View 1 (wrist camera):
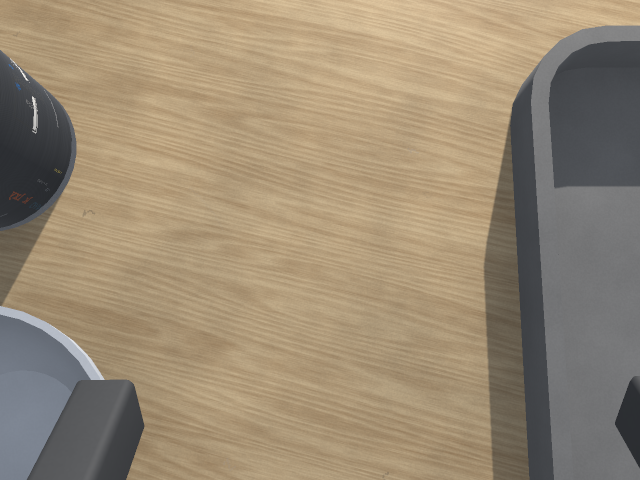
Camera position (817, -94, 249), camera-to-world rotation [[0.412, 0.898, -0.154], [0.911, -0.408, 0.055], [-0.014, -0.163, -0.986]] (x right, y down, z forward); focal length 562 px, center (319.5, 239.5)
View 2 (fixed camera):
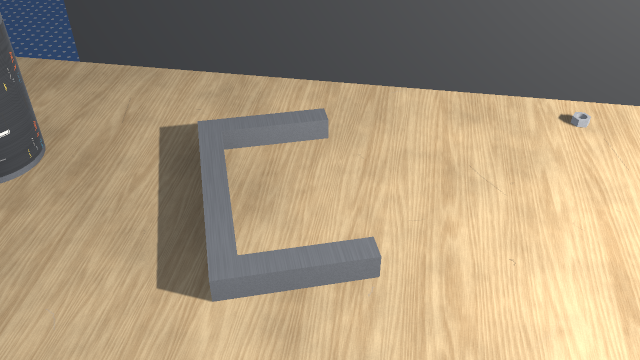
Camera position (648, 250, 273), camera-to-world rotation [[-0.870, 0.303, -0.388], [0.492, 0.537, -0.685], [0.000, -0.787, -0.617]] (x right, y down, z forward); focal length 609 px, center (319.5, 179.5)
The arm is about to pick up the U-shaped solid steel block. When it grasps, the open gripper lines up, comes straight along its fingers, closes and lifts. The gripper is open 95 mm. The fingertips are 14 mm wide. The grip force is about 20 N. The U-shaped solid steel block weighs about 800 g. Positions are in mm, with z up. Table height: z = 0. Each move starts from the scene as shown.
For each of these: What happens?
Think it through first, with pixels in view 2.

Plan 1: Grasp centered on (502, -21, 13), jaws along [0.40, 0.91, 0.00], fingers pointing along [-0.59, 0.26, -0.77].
Open fingertips: (304, 161) and (317, 254)
Their height above the table: 13 mm
Way in: a finger hits the U-shaped solid steel block at (299, 261).
Answer: A finger hits the U-shaped solid steel block on the way in.

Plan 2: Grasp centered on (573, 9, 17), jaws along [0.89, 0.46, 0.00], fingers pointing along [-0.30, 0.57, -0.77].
Open fingertips: (170, 320) and (277, 219)
Their height above the table: 17 mm
Way in: clear.
The fingers overlap it by 6 mm from their tips.
They meet a corner or a slope.
That's too steep for friction to hold.
Answer: It slips out of the fingers as they lift.
